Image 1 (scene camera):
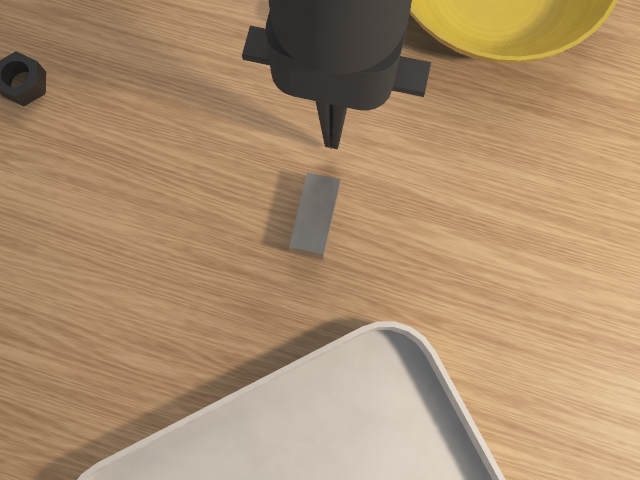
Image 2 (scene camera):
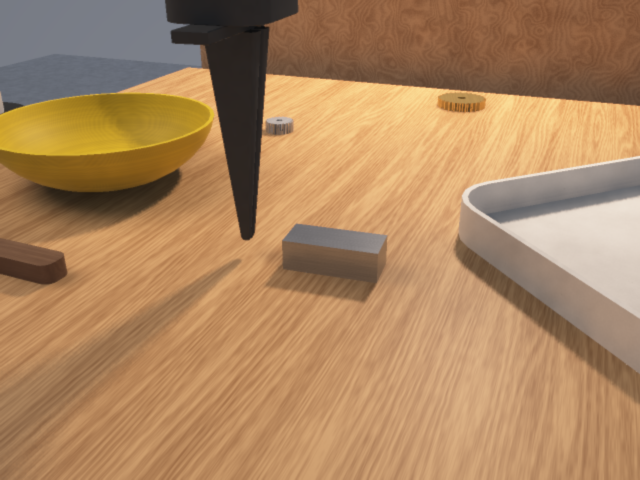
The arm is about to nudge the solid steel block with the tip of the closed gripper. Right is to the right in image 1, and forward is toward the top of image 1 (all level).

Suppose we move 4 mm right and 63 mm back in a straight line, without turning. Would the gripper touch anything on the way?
Yes
